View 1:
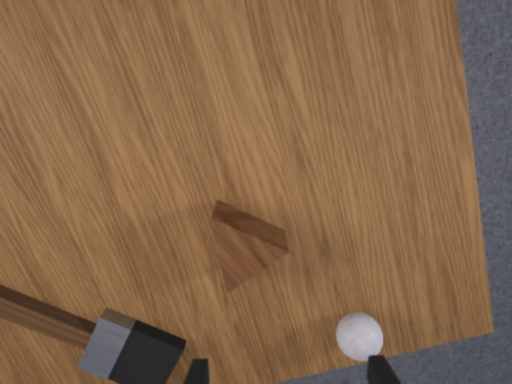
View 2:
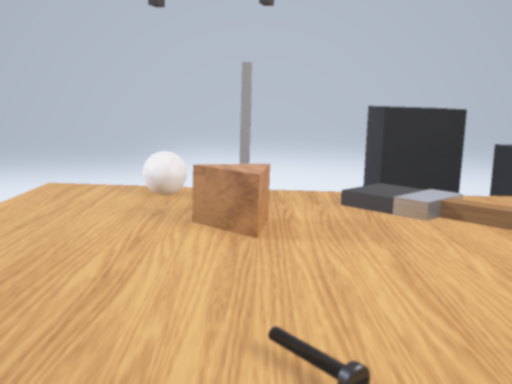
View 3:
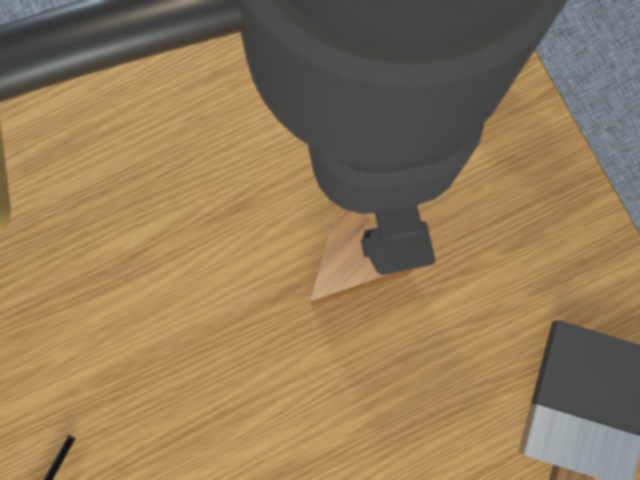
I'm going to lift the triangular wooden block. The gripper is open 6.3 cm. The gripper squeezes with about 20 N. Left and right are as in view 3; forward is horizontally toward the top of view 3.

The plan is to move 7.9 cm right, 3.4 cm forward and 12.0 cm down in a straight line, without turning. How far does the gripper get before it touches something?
About 12.8 cm
